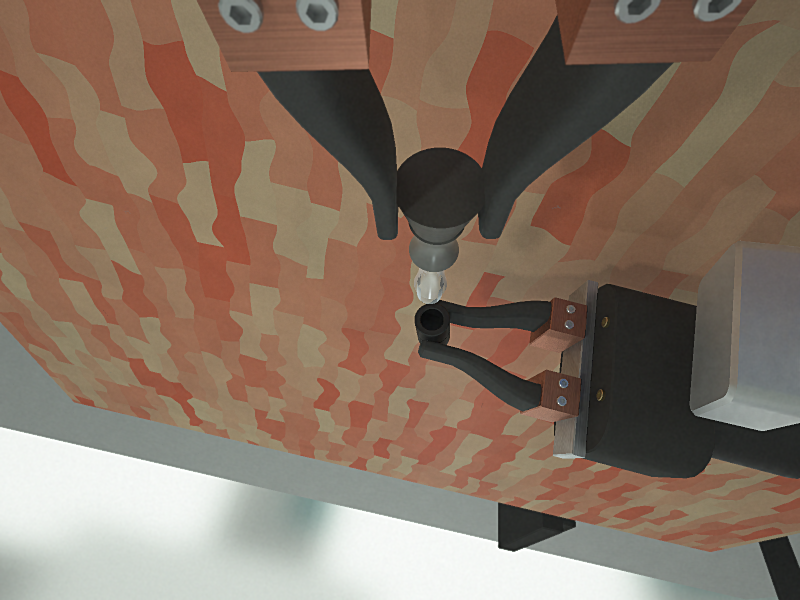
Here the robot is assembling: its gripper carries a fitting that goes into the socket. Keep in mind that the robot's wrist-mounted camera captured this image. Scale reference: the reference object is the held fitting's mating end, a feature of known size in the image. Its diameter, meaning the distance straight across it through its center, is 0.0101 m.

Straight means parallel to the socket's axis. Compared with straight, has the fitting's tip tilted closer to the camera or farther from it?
Farther from the camera.
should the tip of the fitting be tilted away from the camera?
no
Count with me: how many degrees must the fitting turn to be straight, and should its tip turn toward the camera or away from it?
5 degrees, toward the camera.
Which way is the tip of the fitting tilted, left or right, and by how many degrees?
Left, 4 degrees
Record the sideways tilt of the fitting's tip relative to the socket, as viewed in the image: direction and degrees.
Left, 4°
